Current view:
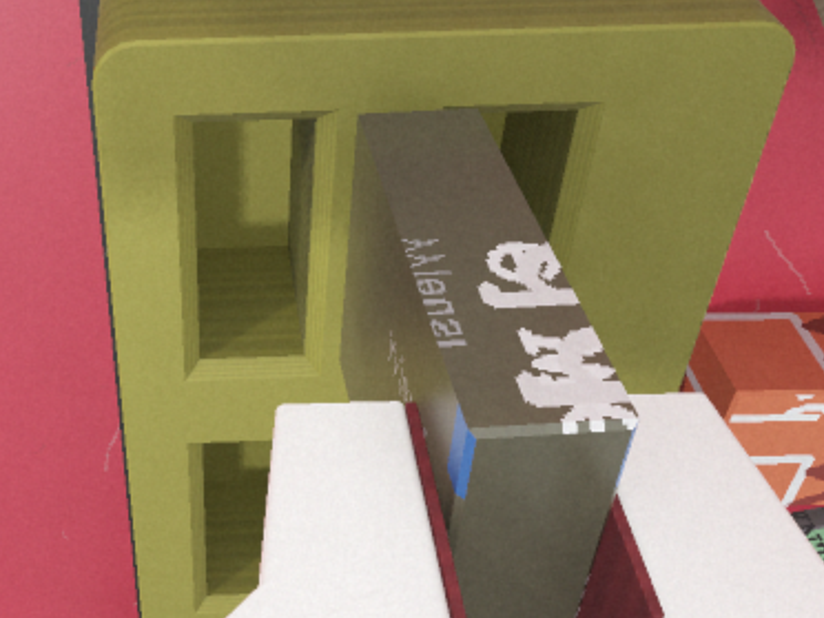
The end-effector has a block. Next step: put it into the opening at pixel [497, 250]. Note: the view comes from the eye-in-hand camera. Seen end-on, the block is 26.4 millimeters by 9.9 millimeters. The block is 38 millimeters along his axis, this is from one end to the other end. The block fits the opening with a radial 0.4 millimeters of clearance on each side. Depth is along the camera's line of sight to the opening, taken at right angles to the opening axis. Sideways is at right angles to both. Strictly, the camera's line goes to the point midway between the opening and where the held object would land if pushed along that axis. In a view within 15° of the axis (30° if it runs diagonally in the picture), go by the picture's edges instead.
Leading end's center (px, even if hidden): (401, 241)
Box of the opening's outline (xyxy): [424, 119, 583, 361]
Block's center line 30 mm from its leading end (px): (486, 485)
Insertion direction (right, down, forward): [-0.04, -0.66, 0.75]
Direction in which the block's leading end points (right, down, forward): [-0.07, -0.64, 0.76]
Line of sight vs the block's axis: 37°
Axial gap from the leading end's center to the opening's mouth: 2 mm
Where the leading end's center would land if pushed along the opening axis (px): (397, 226)
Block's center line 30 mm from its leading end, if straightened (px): (472, 491)
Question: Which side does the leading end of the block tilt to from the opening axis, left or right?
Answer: Left
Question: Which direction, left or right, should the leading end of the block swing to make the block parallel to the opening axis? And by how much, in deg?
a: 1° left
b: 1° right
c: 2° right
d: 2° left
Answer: c
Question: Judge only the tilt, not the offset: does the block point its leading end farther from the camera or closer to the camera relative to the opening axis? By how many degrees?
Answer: 0°
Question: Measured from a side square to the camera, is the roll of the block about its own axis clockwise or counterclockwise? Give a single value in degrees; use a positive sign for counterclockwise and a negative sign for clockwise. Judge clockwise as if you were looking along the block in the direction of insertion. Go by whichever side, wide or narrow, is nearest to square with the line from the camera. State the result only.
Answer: -21
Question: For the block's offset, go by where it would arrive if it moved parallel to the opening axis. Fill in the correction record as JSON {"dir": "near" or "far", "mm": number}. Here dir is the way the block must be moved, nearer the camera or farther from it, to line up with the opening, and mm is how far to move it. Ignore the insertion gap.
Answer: {"dir": "far", "mm": 6}
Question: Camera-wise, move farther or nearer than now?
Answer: Farther
